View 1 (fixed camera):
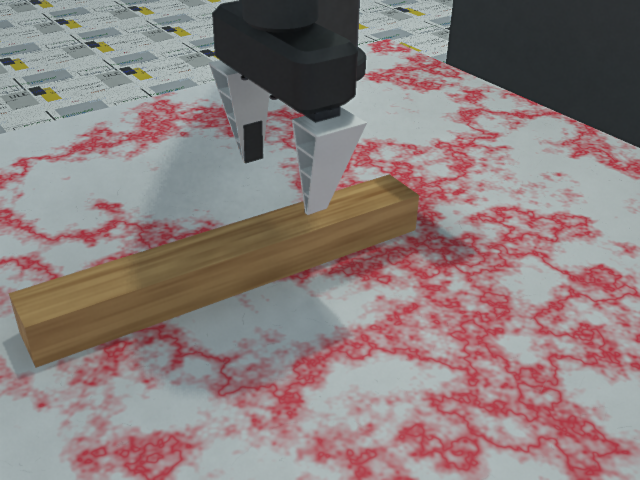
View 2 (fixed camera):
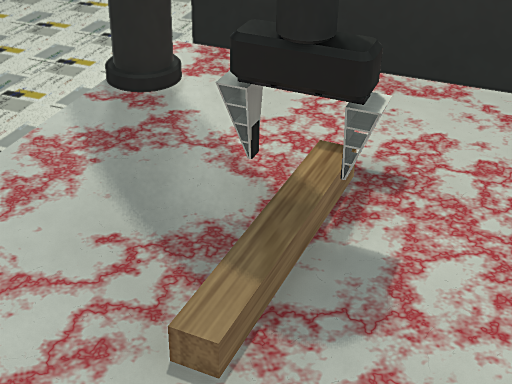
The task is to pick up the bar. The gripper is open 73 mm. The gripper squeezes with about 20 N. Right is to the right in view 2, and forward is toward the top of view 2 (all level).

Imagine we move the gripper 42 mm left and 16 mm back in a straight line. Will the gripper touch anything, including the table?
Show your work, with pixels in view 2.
Path of the gripper's tip: (298, 165) to (245, 174)
Height above the table: 61 mm to 61 mm
Nothing is in the way.
Answer: No.
